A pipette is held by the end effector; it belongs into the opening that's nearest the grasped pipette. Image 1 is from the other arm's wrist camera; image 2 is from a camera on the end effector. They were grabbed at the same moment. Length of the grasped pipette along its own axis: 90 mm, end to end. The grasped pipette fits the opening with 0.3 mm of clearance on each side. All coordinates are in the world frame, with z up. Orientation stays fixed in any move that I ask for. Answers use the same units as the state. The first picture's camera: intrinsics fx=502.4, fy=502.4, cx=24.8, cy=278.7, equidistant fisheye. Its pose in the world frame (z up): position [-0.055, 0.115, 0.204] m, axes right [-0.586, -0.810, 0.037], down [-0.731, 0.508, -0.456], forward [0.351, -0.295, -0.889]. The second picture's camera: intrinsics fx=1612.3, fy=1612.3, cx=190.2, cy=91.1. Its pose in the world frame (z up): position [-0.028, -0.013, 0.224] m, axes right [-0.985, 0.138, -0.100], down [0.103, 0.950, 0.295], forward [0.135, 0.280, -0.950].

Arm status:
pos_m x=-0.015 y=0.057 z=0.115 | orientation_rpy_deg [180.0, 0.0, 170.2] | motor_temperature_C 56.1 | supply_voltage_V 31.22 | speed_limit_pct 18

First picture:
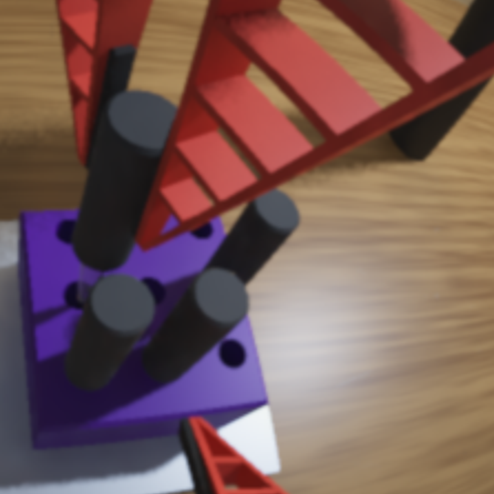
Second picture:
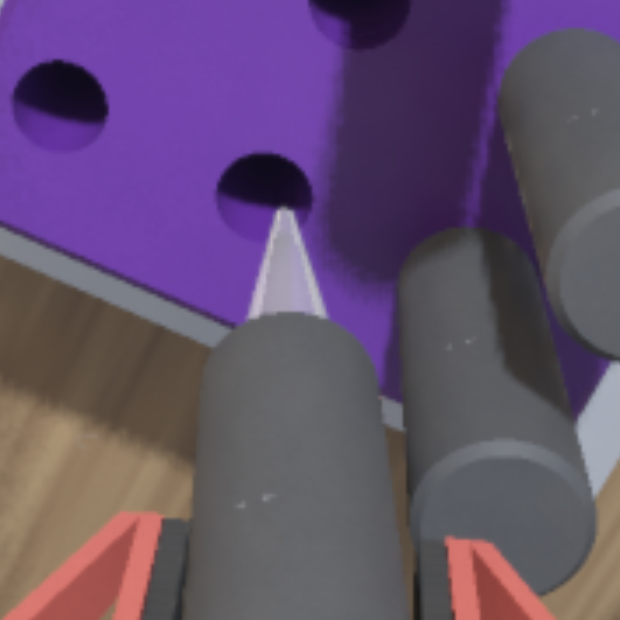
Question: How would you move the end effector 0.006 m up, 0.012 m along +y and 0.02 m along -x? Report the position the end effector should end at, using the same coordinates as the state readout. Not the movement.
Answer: x=-0.035 y=0.069 z=0.121
